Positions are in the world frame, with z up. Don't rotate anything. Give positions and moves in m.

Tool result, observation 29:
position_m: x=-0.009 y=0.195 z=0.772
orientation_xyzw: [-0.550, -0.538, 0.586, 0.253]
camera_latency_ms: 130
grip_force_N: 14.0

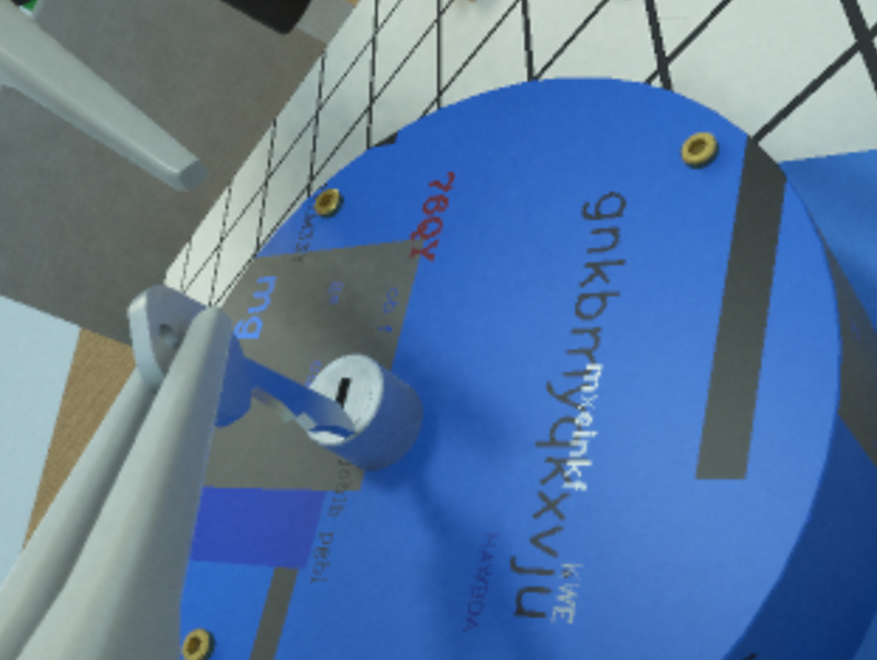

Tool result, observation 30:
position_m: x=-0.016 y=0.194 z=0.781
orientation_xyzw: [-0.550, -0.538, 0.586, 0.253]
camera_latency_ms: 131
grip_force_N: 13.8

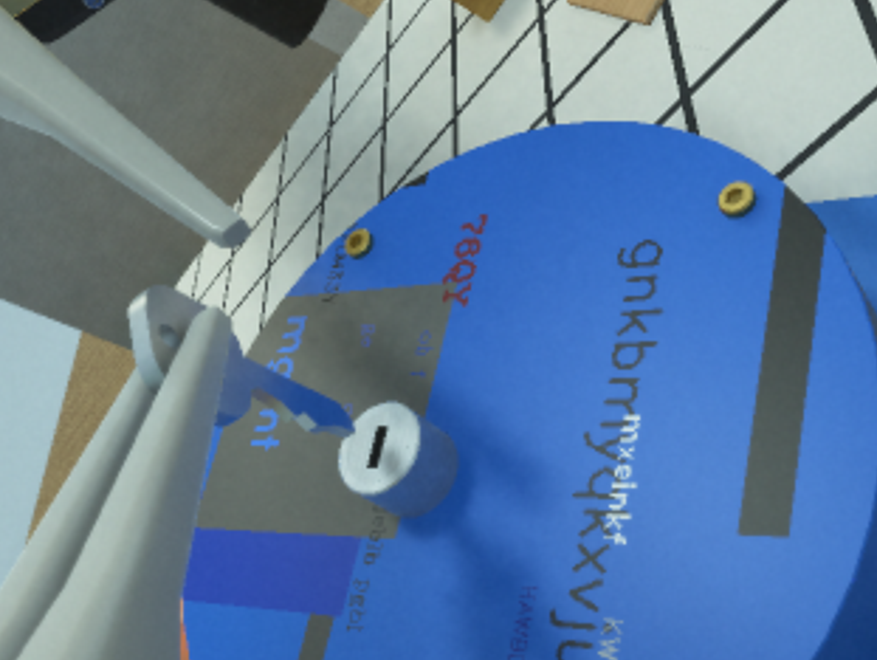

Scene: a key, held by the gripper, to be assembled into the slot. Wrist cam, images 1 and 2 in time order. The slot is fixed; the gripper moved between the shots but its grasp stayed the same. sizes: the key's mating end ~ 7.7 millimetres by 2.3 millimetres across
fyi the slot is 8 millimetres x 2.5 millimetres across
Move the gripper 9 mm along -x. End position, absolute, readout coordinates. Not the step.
x=-0.025 y=0.194 z=0.781
